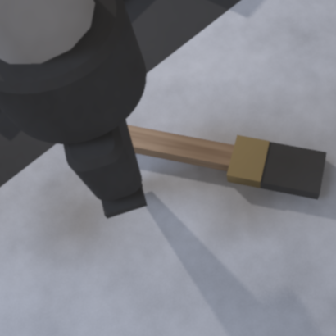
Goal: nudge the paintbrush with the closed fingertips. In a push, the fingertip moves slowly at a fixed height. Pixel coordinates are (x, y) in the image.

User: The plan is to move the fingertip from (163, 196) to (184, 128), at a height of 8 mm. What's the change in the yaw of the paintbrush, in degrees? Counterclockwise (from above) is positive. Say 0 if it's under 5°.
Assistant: -21
